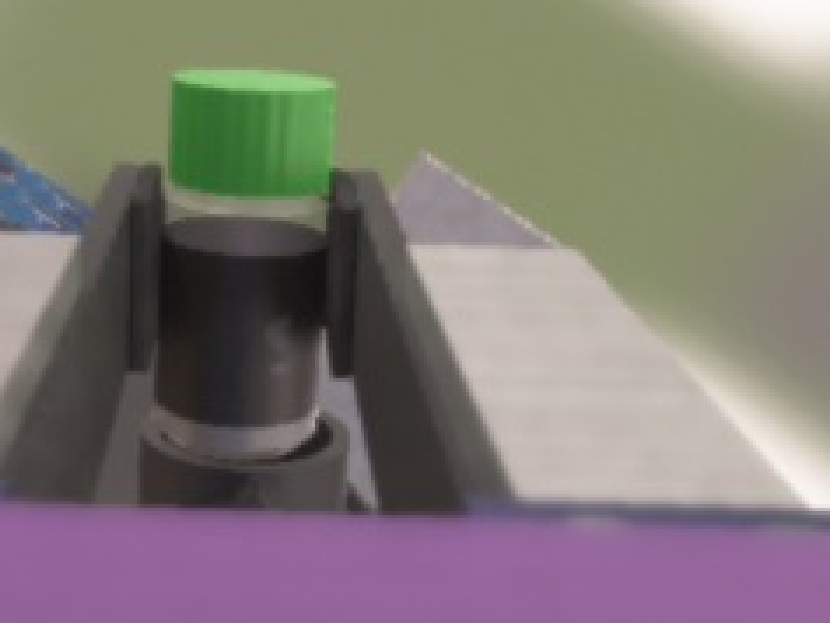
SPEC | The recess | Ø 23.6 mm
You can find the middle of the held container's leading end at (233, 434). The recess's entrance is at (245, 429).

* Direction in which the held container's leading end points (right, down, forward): [-0.05, 0.97, 0.25]
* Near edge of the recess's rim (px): (243, 463)
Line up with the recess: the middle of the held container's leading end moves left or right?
Right
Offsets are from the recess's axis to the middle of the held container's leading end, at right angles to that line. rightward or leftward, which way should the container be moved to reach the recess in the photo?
rightward
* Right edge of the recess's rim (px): (332, 434)
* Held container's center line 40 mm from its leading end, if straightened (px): (250, 113)
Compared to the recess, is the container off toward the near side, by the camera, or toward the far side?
Toward the near side, 14.2 mm.
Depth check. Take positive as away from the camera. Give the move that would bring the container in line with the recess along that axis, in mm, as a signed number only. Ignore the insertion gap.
+14.2
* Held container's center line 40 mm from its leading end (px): (251, 113)
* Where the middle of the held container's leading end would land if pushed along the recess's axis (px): (231, 470)
